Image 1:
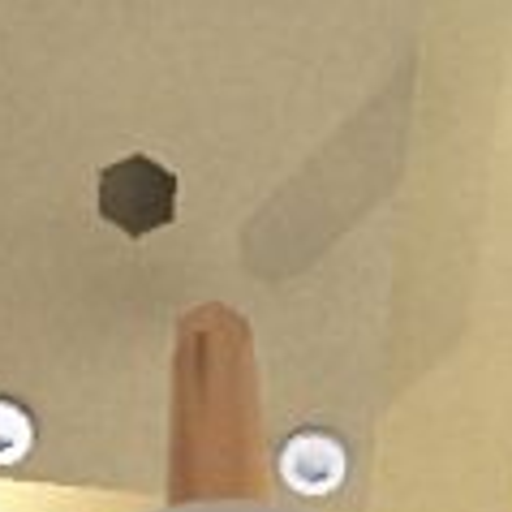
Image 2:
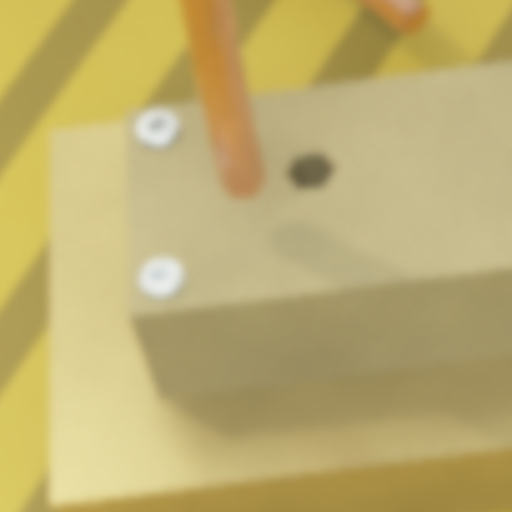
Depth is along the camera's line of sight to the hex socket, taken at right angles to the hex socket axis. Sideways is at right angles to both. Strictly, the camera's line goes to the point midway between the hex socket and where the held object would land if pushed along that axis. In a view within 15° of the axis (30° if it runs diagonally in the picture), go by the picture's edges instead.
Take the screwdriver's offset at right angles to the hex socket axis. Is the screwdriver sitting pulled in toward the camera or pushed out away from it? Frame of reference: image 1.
Pushed out away from the camera, 6.5 mm.
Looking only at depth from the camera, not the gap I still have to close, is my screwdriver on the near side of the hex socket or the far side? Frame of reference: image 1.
It's on the far side.
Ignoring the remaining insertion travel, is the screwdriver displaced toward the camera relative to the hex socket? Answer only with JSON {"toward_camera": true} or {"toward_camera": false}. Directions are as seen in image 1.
{"toward_camera": false}
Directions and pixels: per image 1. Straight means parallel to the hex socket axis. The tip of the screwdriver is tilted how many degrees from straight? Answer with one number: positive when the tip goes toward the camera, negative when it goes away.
-5°
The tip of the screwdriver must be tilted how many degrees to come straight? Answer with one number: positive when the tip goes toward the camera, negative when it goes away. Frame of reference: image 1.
+5°
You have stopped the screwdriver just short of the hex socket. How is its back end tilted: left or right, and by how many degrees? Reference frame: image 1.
Right, 4°
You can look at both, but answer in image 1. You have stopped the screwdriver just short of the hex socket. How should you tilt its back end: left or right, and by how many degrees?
Left, 4°
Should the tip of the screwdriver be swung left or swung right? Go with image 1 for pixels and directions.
It should be swung right.
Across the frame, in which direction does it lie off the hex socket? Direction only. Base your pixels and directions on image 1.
right
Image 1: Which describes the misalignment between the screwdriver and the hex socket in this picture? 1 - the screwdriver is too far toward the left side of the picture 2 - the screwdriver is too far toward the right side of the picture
2
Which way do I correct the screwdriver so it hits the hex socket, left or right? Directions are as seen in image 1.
left
